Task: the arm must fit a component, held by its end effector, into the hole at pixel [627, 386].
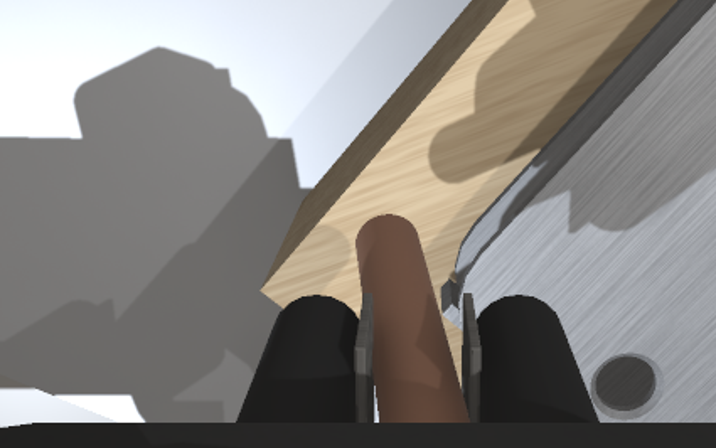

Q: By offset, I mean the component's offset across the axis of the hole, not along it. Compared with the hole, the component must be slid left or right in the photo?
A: Right
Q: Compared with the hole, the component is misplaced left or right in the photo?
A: Left
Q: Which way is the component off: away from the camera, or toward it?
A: toward
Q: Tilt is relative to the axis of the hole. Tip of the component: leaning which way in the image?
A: Left
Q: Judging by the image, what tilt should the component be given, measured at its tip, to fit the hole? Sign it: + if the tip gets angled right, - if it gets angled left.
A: 4°
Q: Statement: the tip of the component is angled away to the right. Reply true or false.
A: false
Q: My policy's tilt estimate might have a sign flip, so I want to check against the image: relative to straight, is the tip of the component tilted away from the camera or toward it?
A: The tip is tilted toward the camera.
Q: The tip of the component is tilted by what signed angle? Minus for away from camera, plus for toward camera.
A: +10°
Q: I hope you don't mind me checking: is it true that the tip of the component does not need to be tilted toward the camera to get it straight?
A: Yes
